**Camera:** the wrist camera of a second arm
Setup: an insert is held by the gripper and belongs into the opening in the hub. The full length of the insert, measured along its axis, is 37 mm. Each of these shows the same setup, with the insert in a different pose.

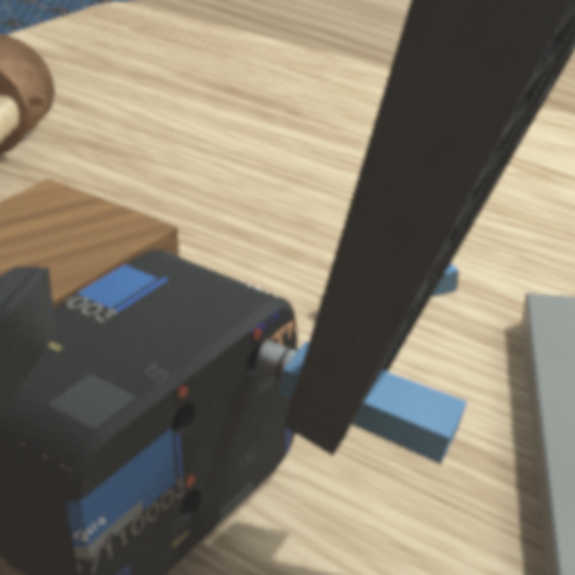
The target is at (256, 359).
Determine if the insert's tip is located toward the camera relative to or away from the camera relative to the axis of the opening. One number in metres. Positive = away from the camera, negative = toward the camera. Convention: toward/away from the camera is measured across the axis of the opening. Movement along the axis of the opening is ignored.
-0.0013
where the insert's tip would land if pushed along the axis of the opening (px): (256, 351)

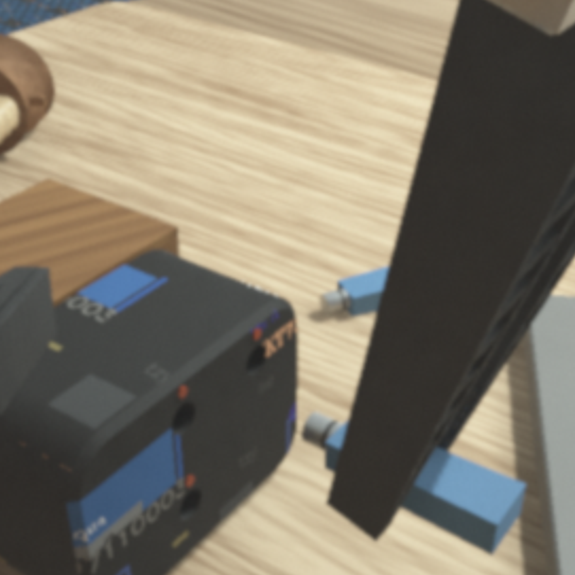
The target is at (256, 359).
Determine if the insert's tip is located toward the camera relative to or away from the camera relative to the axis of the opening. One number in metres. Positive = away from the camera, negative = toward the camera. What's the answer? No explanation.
-0.0045
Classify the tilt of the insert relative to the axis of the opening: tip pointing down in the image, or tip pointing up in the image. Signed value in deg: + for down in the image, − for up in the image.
0
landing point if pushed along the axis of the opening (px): (229, 389)

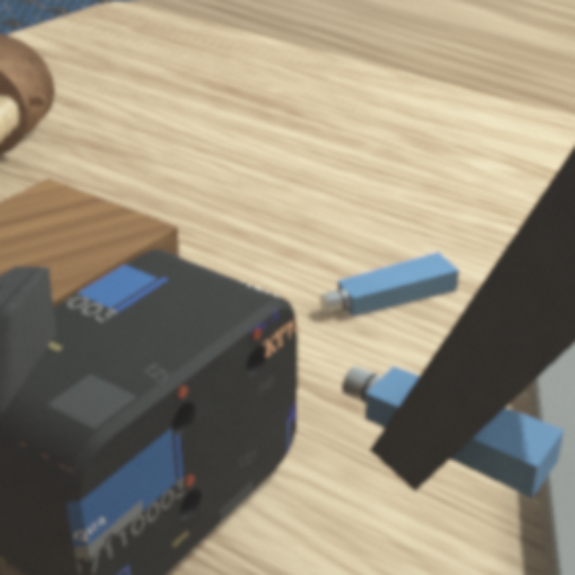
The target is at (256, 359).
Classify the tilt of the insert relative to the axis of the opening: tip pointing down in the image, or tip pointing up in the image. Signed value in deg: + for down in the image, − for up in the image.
0
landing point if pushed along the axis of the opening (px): (262, 342)

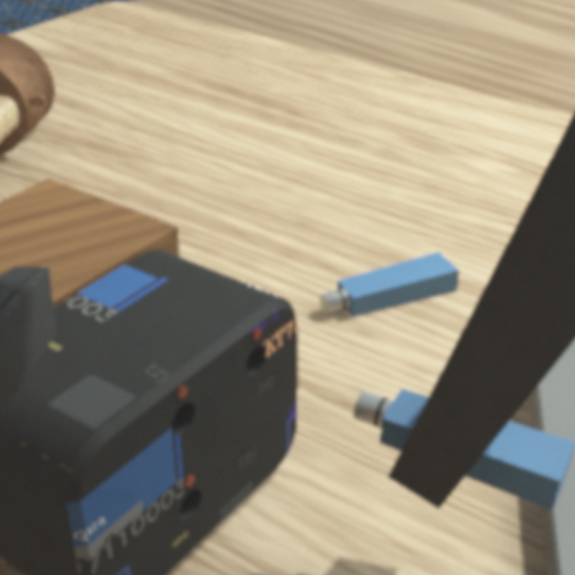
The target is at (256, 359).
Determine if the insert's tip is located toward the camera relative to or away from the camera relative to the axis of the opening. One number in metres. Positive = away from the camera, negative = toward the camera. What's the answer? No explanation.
0.0037
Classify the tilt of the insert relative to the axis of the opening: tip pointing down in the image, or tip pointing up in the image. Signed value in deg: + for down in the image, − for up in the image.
4
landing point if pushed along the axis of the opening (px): (265, 363)

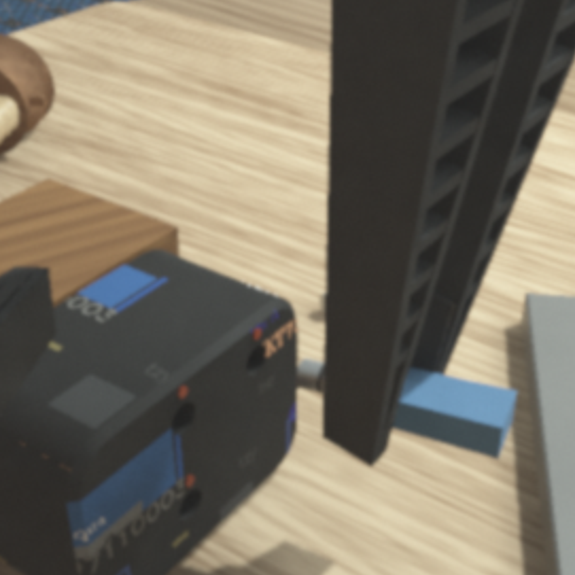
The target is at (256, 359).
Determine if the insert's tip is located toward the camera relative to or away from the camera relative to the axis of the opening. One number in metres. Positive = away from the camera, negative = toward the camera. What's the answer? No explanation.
-0.0013
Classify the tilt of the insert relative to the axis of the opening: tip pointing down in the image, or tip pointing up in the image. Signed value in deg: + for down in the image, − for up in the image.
9
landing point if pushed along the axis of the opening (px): (255, 352)

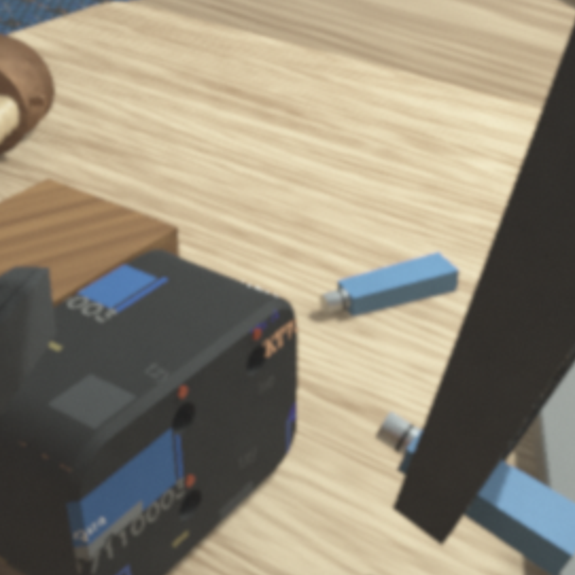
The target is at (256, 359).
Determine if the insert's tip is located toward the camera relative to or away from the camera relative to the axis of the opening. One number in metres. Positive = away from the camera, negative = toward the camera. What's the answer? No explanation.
0.0014
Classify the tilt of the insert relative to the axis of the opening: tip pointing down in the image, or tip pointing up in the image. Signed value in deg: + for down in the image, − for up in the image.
-8
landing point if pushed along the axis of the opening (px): (256, 368)

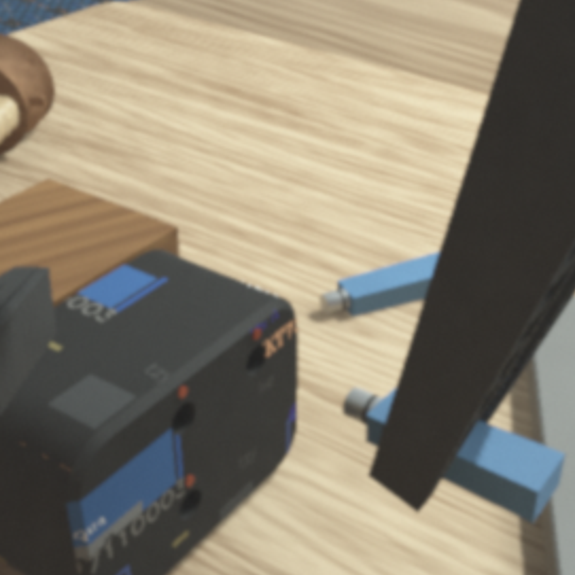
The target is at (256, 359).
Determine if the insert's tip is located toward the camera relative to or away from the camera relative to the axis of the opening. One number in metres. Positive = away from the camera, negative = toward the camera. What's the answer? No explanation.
0.0000
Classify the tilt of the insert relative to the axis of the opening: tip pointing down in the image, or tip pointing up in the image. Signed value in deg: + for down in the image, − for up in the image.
0
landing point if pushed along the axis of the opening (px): (256, 359)
